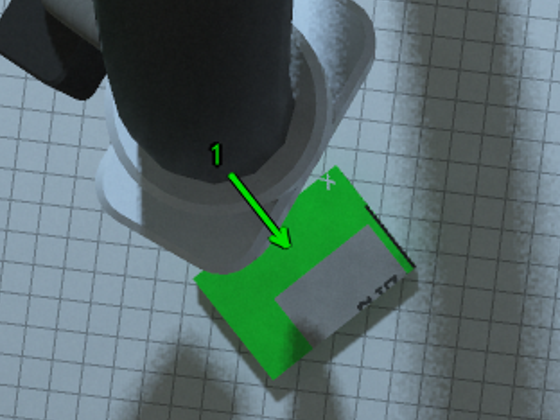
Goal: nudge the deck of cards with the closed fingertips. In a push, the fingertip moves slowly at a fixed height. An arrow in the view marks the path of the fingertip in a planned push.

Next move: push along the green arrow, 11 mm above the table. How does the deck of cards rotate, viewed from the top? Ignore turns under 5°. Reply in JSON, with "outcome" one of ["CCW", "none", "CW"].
{"outcome": "none"}
